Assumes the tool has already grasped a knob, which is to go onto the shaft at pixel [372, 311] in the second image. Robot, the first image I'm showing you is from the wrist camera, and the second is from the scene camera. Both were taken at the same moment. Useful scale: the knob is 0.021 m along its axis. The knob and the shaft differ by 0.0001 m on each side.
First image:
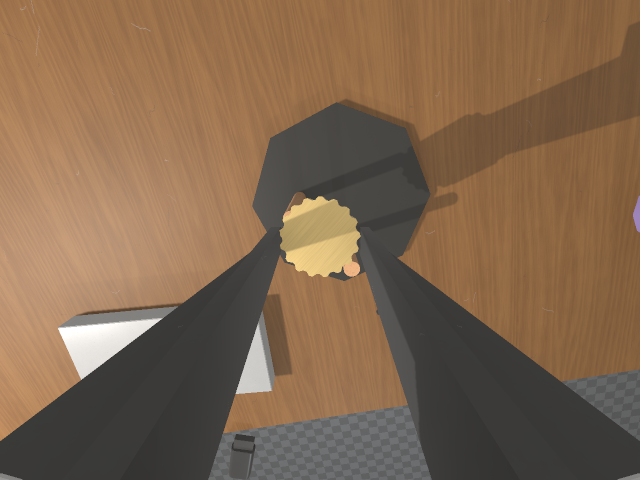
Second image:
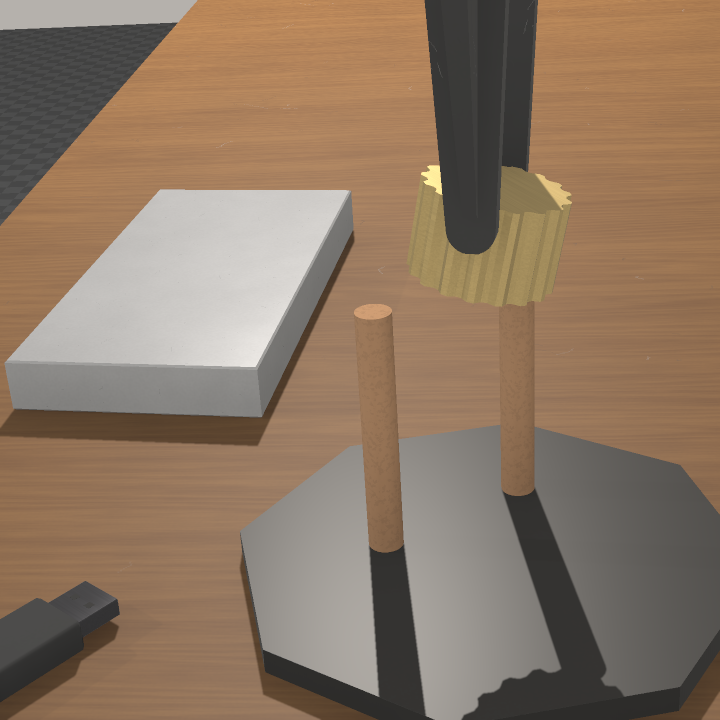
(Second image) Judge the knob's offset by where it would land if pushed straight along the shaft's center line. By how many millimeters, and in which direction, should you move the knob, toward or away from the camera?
10.0 mm toward the camera

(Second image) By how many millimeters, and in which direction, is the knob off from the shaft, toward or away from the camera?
10.0 mm away from the camera

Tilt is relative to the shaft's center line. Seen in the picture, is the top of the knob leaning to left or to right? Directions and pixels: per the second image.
right

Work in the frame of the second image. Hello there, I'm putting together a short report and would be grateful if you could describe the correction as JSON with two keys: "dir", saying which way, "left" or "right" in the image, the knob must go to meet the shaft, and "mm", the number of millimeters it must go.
{"dir": "left", "mm": 24.0}
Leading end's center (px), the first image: (321, 232)
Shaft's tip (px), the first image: (351, 269)
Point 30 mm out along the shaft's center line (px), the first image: (359, 298)
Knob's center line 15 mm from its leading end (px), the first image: (320, 235)
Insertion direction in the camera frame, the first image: [0.00, -0.31, 0.95]
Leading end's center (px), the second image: (479, 275)
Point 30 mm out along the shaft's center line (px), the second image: (365, 181)
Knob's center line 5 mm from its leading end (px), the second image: (483, 254)
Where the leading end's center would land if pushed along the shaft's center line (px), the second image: (480, 288)
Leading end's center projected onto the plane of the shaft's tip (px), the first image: (321, 230)

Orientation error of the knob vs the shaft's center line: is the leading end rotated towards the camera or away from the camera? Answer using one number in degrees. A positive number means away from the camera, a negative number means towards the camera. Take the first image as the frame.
11

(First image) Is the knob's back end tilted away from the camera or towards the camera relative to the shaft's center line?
Towards
